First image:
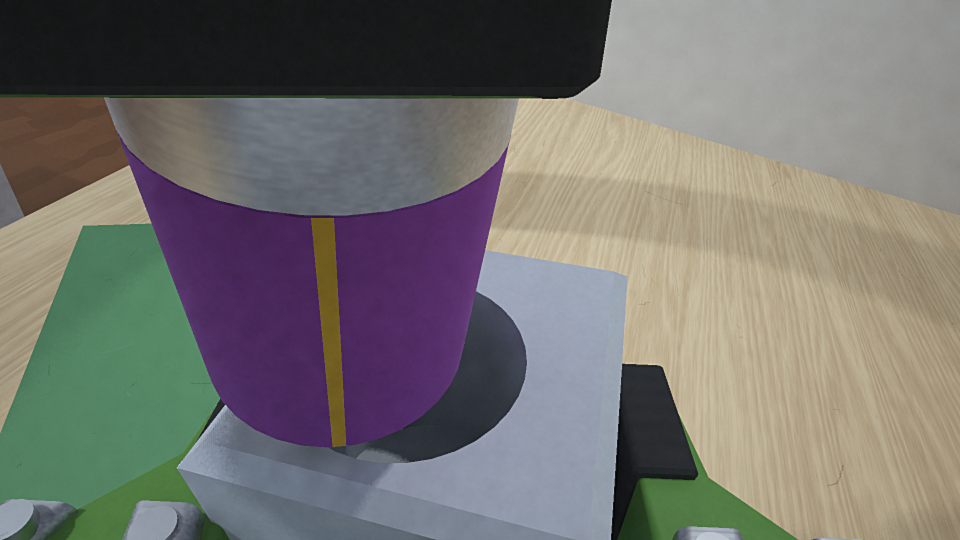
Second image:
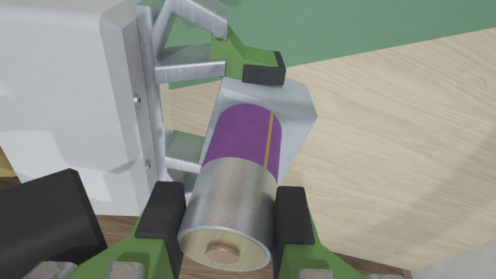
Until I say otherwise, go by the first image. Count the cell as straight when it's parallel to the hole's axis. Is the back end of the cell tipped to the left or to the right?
right
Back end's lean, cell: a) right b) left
a
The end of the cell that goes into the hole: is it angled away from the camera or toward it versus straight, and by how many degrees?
Away from the camera, 9°
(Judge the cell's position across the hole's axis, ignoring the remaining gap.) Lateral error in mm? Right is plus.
-6.6 mm
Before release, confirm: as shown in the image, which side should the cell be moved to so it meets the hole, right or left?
Right
